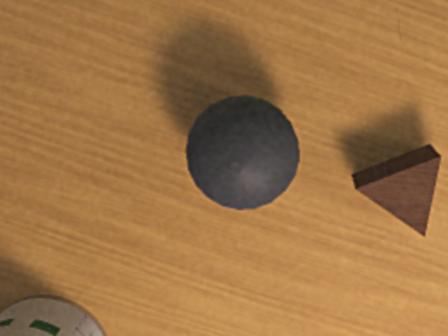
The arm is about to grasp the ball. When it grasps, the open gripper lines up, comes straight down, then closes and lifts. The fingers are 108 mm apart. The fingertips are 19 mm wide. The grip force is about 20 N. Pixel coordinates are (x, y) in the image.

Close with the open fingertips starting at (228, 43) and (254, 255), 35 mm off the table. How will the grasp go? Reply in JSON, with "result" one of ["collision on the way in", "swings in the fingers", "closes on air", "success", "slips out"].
{"result": "success"}
